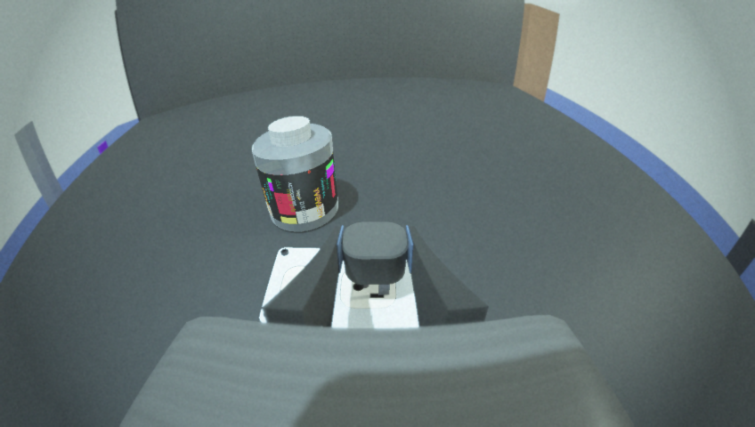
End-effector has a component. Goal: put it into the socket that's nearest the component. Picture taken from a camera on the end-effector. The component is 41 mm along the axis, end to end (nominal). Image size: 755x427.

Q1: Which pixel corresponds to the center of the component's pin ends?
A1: (375, 285)
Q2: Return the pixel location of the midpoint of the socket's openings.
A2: (368, 286)
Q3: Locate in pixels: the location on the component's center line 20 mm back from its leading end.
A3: (374, 264)
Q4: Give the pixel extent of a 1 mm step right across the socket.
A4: 1.7
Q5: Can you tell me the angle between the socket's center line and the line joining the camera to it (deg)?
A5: 34
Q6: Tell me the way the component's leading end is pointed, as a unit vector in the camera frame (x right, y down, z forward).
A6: [0.00, 0.76, 0.65]
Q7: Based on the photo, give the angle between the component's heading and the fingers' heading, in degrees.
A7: 71
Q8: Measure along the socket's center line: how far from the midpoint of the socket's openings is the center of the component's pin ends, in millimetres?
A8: 0.2 mm
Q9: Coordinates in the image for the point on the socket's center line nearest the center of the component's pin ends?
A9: (368, 286)
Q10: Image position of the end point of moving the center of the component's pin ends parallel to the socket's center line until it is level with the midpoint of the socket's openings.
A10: (375, 285)
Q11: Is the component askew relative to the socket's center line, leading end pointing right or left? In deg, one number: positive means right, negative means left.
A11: 0
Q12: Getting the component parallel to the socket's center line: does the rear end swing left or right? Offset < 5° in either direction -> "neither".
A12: neither
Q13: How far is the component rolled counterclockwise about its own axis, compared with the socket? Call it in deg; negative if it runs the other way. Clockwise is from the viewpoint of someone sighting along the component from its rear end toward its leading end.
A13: 0
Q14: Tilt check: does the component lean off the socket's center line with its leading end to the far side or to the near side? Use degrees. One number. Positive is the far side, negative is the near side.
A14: 0
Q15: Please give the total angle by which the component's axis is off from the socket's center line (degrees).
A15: 0
